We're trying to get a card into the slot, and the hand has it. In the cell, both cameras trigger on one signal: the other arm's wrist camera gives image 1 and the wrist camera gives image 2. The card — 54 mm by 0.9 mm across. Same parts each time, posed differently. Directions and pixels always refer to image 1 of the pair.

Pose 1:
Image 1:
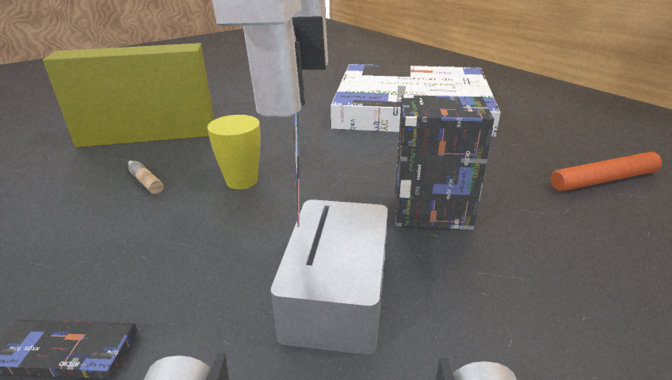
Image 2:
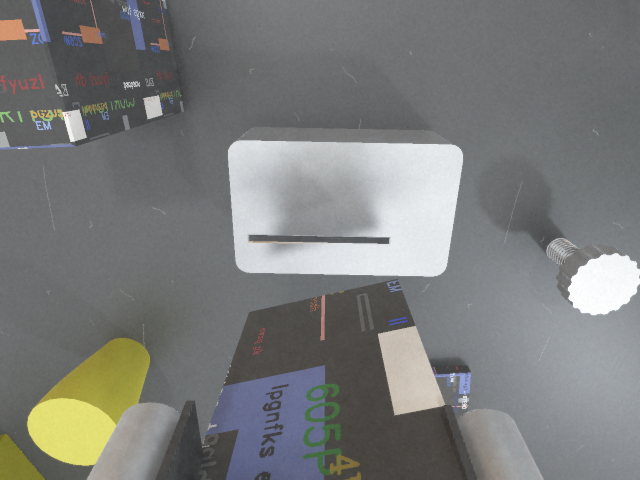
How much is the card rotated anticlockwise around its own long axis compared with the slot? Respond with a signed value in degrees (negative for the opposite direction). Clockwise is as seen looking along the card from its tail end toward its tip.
+15

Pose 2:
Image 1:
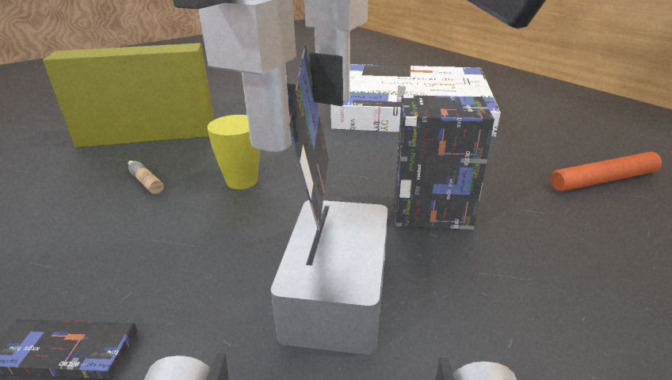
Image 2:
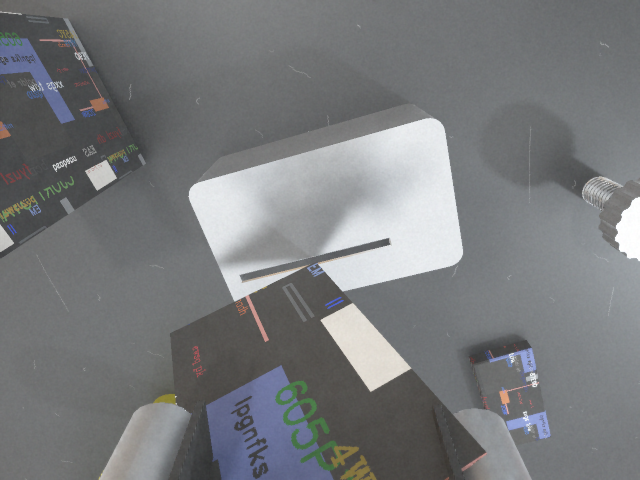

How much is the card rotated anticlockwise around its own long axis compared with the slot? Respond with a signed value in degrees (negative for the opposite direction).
+2

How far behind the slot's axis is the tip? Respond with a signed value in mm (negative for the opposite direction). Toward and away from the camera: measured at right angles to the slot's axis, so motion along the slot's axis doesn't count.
+24

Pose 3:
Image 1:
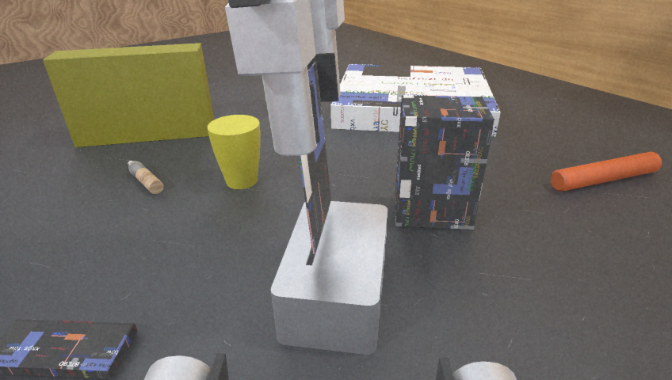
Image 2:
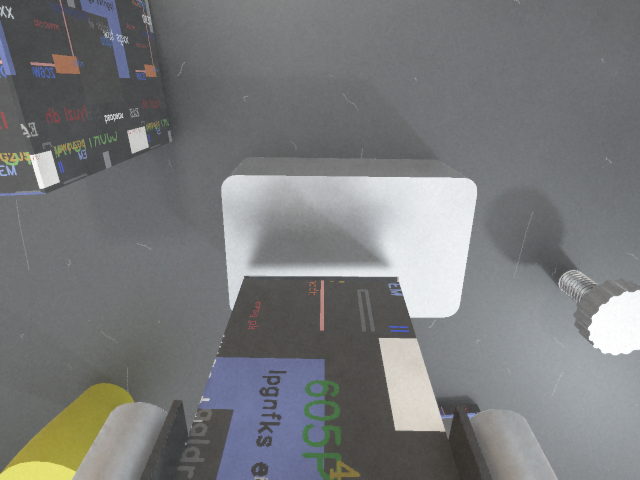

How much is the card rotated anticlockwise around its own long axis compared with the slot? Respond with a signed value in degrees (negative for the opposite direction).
0

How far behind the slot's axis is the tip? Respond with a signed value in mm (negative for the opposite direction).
0

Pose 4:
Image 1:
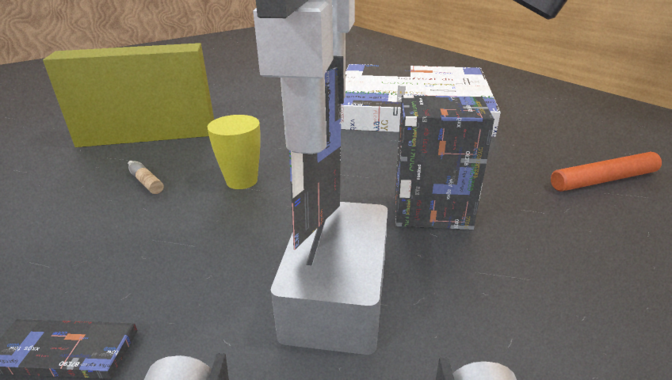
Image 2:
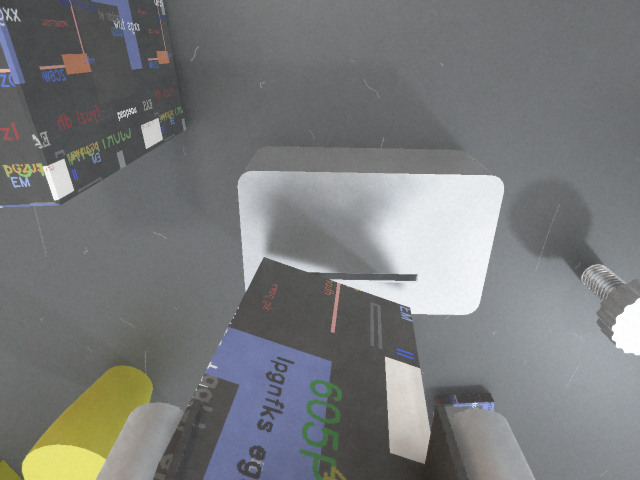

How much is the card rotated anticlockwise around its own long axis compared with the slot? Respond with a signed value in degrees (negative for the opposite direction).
-18

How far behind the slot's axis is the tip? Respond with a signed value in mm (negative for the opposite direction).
+1

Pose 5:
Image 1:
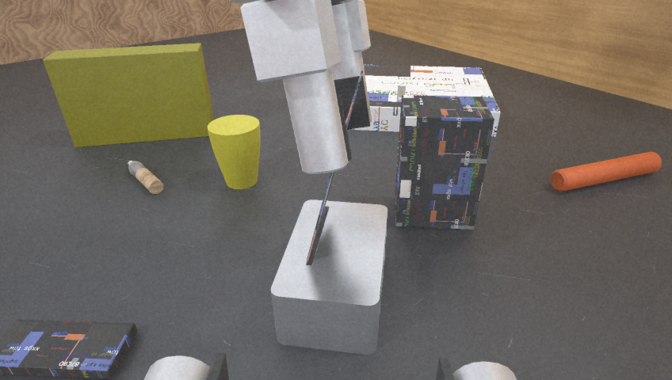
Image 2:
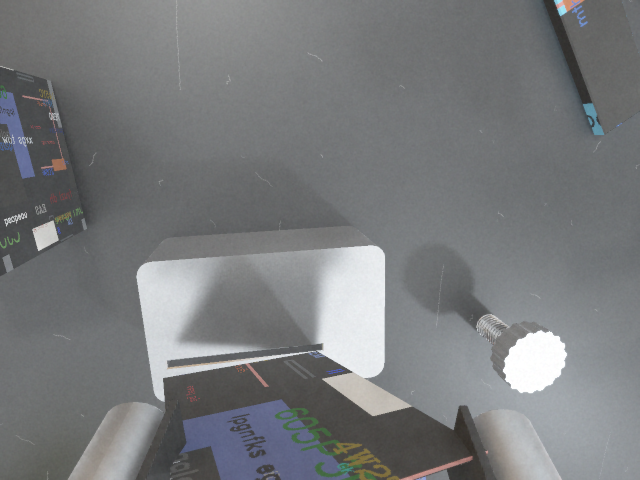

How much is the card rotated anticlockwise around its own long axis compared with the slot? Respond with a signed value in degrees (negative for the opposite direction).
-2

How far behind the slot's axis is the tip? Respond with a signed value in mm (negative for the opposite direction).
0

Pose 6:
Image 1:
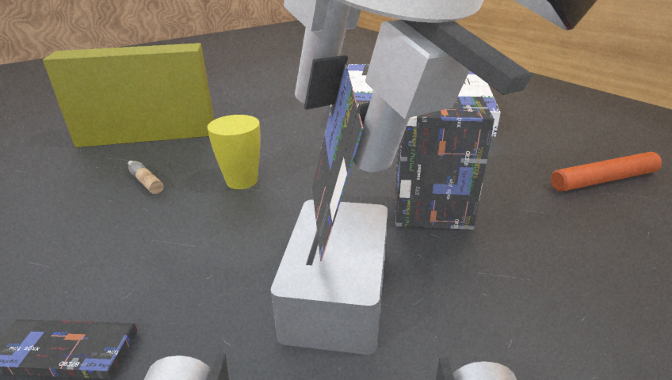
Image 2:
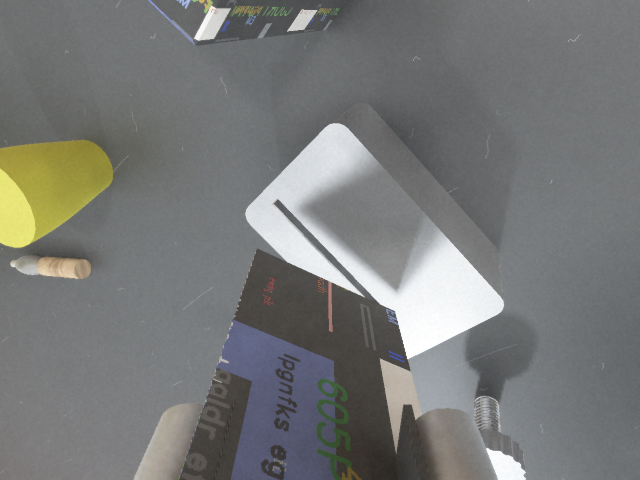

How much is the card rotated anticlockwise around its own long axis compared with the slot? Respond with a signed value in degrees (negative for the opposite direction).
+17

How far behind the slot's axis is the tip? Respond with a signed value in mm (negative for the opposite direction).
-4
